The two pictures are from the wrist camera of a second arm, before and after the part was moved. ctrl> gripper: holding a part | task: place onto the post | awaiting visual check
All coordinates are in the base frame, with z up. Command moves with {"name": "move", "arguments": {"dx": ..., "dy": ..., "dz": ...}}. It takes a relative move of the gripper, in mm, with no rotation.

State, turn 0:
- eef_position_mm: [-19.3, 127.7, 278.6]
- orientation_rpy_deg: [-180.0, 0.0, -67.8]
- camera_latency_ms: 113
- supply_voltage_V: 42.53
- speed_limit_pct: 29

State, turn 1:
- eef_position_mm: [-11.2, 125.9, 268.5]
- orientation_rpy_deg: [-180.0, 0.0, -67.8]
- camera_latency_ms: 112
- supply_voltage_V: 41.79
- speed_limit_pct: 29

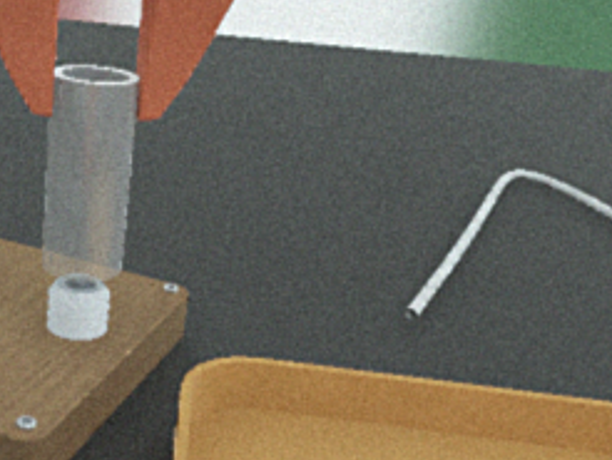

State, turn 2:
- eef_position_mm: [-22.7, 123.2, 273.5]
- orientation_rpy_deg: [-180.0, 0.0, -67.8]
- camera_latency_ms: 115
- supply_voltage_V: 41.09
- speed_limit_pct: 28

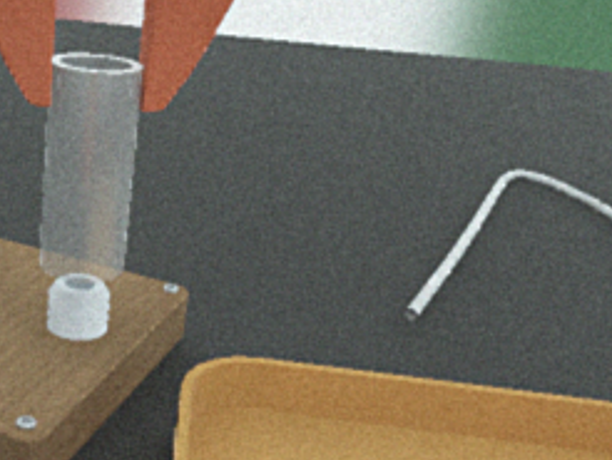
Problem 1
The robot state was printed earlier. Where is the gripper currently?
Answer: [-22.7, 123.2, 273.5]
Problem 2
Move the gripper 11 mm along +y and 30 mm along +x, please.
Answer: {"name": "move", "arguments": {"dx": 30.0, "dy": 11.0, "dz": 0.0}}
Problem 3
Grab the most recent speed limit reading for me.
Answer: 28%
